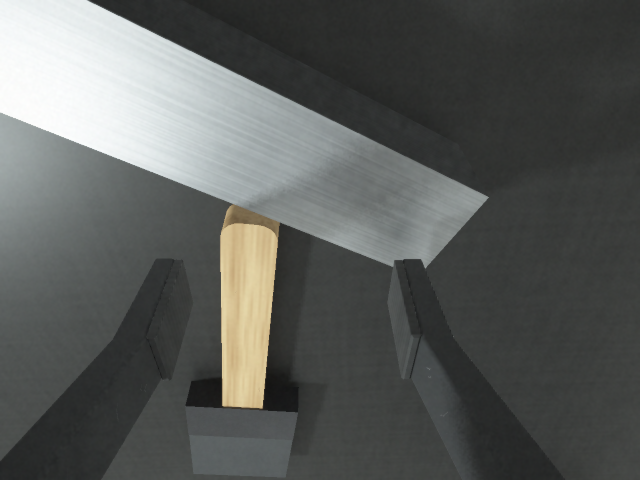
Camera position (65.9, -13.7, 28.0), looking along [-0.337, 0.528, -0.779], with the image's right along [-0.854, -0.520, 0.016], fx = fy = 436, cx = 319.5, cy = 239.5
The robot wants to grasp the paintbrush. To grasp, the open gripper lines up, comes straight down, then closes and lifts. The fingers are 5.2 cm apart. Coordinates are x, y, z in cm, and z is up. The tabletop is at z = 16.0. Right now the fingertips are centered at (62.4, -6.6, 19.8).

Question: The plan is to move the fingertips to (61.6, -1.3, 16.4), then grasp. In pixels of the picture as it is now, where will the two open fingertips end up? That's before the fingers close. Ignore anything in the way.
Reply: (177, 310) and (311, 310)

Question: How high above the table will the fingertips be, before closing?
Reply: 0.4 cm

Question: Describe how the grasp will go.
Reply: It's held firmly, and lifts cleanly.

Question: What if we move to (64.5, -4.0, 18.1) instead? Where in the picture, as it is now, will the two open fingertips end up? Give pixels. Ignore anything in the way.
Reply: (103, 270) and (275, 270)

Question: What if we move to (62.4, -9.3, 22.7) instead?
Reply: (210, 298) and (507, 297)

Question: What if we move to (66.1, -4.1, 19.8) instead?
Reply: (16, 289) and (218, 288)

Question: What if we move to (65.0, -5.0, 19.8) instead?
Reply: (67, 283) and (270, 282)

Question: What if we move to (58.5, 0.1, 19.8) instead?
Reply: (223, 431) and (364, 430)
